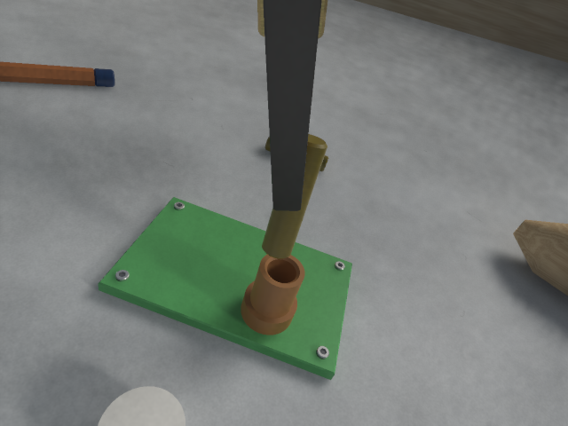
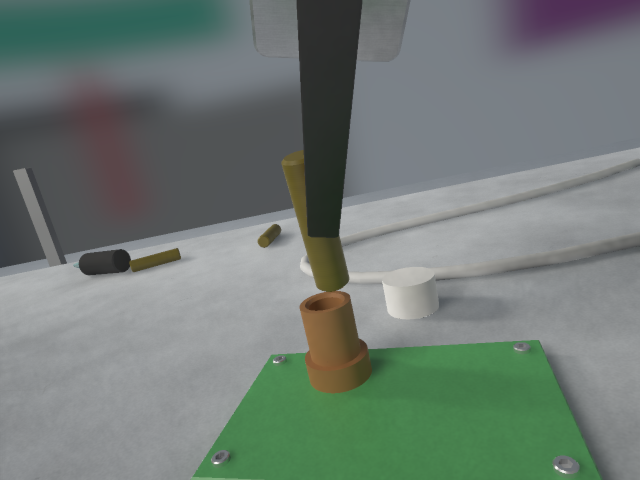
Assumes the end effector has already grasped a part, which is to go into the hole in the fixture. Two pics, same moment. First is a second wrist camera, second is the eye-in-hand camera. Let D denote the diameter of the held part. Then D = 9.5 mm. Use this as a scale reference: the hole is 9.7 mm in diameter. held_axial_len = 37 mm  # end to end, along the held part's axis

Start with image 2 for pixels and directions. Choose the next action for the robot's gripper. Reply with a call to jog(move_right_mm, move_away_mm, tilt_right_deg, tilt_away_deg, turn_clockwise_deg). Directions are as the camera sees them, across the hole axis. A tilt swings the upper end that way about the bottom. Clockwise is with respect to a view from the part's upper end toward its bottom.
jog(-3.4, 2.1, 2, 12, 0)
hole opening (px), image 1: (282, 269)
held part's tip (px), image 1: (276, 250)
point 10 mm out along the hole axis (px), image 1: (290, 247)
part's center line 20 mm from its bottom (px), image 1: (293, 194)
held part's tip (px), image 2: (333, 283)
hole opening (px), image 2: (324, 301)
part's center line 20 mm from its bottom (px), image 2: (316, 218)
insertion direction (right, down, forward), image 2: [0.20, 0.95, 0.24]
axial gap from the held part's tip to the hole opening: 0.56 cm
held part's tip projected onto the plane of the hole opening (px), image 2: (337, 301)
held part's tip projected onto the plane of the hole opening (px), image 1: (272, 262)
